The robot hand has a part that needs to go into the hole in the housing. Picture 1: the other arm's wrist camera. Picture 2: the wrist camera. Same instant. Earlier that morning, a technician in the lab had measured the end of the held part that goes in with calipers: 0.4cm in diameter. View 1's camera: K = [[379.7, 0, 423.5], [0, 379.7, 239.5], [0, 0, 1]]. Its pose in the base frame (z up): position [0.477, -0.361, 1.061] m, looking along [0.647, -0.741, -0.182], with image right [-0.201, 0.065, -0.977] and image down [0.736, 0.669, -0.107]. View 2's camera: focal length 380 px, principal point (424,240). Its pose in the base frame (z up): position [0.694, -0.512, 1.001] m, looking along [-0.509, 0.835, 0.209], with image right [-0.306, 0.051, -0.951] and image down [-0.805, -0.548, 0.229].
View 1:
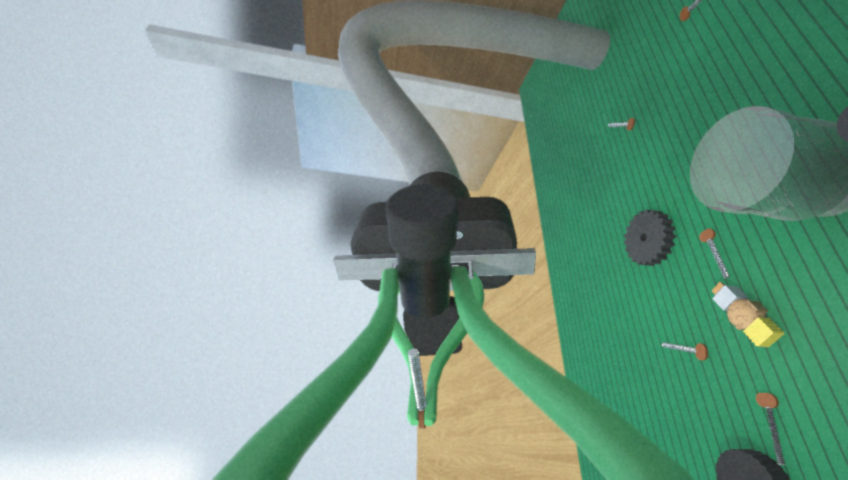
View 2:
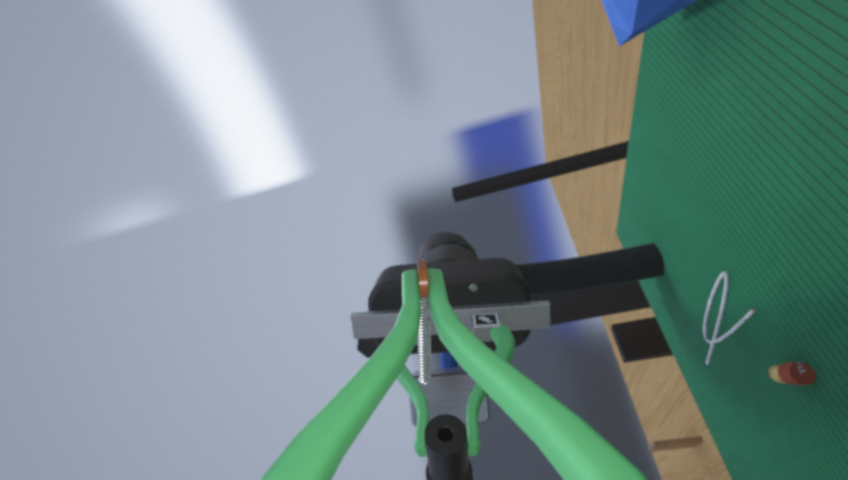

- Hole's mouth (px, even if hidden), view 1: (425,298)
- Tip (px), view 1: (413,352)
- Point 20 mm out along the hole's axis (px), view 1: (426,337)
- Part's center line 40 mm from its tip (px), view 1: (423,417)
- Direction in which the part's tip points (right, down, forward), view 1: [-0.09, -0.84, -0.54]
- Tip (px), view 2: (425,380)
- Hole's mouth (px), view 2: (445,433)
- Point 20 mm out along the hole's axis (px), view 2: (442,397)
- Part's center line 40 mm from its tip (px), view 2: (422,269)
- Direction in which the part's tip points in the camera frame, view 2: [0.02, 0.91, 0.40]
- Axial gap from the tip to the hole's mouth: 29 mm
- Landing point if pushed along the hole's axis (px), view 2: (431,433)
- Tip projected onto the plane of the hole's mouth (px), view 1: (409,299)
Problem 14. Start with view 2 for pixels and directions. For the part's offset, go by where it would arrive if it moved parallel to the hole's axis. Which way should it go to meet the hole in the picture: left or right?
Right
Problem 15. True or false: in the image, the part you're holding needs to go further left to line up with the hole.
False
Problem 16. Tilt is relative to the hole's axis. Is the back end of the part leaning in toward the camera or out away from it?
away
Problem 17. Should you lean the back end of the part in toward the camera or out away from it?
toward
